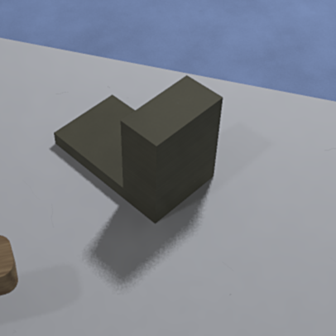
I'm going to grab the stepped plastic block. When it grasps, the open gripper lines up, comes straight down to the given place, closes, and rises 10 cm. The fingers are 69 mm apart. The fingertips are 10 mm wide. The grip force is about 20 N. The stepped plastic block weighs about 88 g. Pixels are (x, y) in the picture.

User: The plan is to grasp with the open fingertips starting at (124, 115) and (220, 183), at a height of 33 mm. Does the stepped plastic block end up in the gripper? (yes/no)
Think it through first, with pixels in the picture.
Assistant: Way in: clear.
The fingers overlap it by 28 mm from their tips.
Width at the pads: 24 mm
Once gripped, the pads press on it head-on.
Weight: about 88 g
Center of mass: (155, 148), 11 mm horizontally from the middle of where it's gripped
The pads can hold that.
Answer: yes
